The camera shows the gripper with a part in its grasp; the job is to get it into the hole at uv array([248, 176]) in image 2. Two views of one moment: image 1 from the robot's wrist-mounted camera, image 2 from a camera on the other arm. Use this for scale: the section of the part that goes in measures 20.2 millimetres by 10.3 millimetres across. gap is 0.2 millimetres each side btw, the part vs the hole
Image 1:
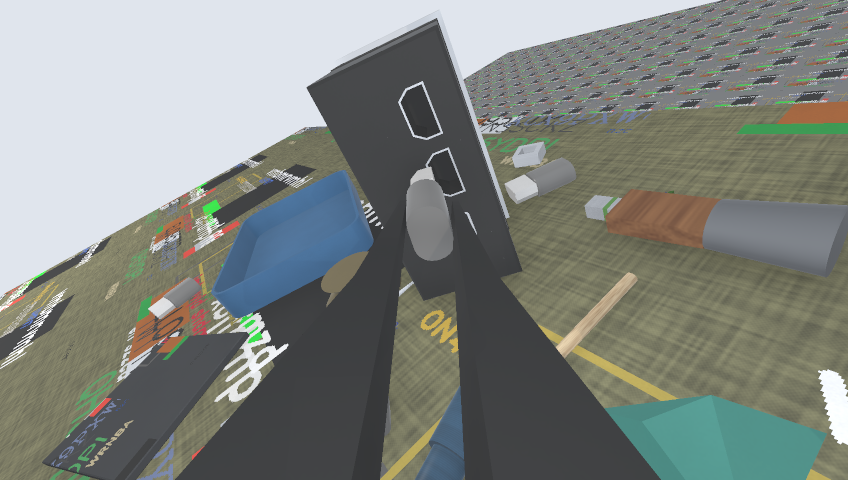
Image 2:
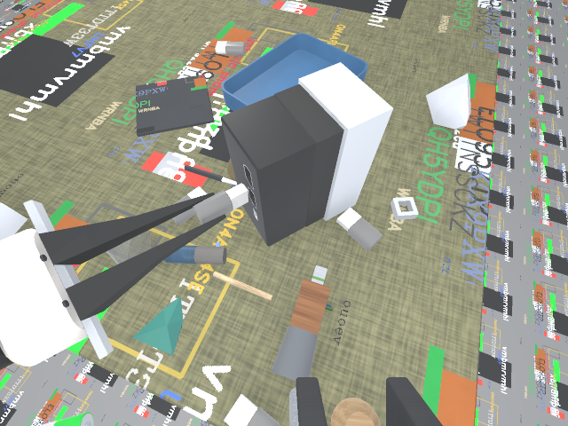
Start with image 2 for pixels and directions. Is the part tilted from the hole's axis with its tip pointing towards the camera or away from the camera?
away

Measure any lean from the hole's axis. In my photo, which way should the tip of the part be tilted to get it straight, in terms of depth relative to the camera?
Toward the camera

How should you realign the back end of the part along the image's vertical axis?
Tilt it up

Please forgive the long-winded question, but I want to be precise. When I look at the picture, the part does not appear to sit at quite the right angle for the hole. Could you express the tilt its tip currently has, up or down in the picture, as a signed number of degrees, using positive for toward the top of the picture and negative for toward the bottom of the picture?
+2°

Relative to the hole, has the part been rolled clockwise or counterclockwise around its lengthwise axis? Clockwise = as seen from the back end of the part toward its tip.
clockwise

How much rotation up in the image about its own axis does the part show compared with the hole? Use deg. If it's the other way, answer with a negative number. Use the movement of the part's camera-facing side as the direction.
-7

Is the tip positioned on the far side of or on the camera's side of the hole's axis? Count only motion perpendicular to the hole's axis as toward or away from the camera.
far side

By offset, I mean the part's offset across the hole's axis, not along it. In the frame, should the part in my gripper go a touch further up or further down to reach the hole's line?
up

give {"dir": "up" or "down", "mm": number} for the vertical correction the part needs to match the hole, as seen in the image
{"dir": "up", "mm": 10}

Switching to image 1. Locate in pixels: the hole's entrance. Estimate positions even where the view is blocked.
(419, 114)

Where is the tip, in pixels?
(426, 190)

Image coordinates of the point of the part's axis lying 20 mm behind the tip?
(428, 208)

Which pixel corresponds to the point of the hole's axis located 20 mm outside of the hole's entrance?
(417, 127)

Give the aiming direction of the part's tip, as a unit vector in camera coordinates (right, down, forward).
[-0.03, -0.48, 0.88]

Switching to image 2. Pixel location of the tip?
(245, 191)

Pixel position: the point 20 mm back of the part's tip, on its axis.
(224, 202)

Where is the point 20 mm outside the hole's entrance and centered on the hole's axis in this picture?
(223, 187)

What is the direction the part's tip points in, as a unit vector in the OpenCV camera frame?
[0.82, -0.48, 0.32]

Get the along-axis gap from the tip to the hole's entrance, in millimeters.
2

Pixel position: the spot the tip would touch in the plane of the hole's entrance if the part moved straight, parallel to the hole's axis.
(247, 190)

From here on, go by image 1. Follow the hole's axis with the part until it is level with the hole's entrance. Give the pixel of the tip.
(426, 188)

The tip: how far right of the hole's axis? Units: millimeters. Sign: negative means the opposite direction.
5

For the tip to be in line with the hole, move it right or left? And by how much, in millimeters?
5 mm left

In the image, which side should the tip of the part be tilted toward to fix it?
Right

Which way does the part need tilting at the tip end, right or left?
Right
